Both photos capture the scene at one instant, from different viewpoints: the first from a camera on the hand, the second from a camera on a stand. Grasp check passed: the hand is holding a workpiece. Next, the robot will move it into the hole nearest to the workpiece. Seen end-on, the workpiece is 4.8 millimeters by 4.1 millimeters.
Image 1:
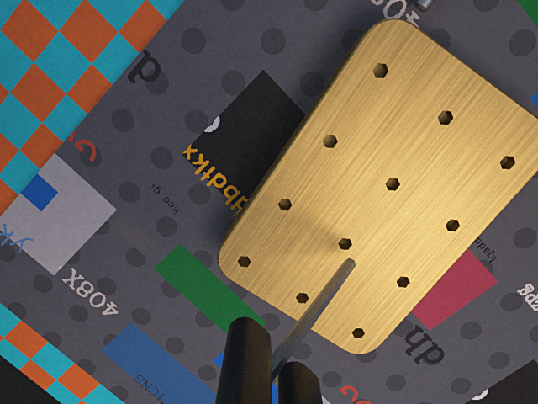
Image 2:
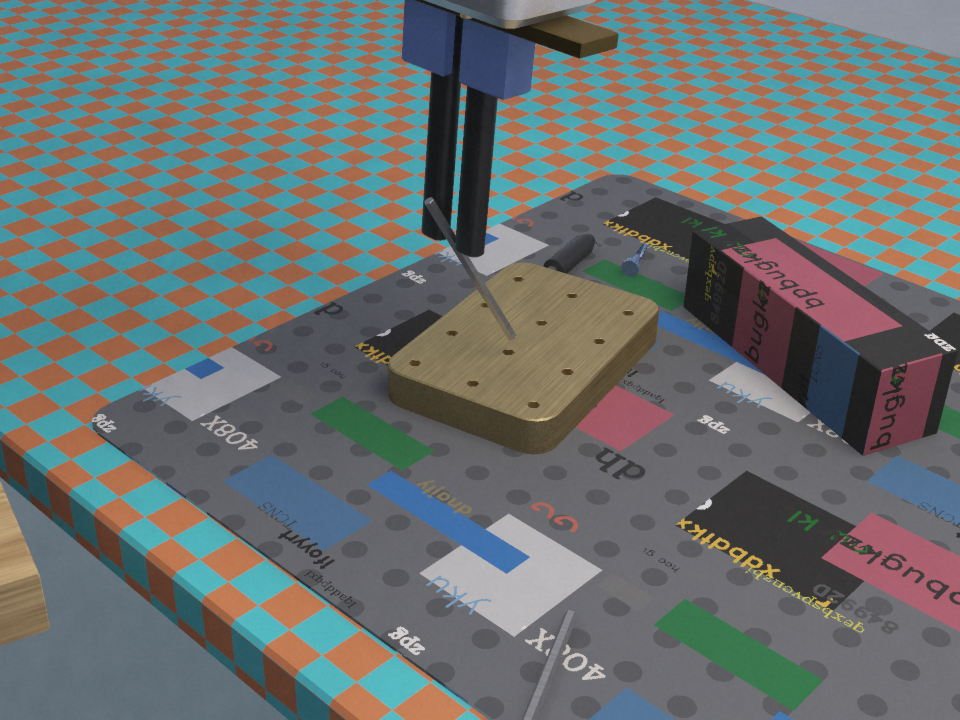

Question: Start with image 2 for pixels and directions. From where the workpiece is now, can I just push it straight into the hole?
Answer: Not yet. Swing the workpiece's tail end 26.8° right and 10.5° to the far side, pivoting on its tip. Twist it 12.2° counterclockwise, as seen from its tail end. Move the workpiece 1.4 mm left and 3.5 mm to the far side. Then slide it straight in.
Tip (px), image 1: [350, 262]
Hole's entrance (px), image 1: [345, 244]
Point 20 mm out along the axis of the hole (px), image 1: [351, 265]
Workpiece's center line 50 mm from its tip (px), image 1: [290, 343]
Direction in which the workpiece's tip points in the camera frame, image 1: [0.51, -0.37, 0.77]
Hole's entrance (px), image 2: [508, 351]
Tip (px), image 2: [512, 337]
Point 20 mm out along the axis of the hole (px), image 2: [510, 313]
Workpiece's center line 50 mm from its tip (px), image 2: [462, 255]
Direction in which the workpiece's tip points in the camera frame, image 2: [0.43, 0.68, 0.60]
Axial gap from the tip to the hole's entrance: 10.0 mm
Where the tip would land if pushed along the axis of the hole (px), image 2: [511, 356]
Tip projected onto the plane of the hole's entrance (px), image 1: [347, 252]
